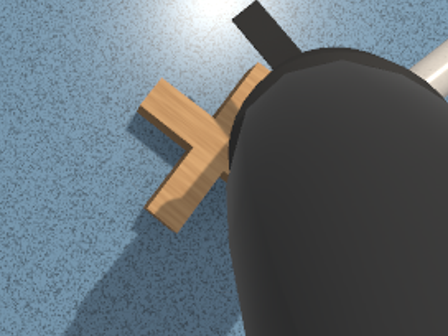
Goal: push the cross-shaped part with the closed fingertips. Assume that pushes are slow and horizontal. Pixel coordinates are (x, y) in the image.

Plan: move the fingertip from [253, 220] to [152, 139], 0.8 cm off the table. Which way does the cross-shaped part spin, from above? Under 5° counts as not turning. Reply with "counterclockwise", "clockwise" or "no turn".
clockwise
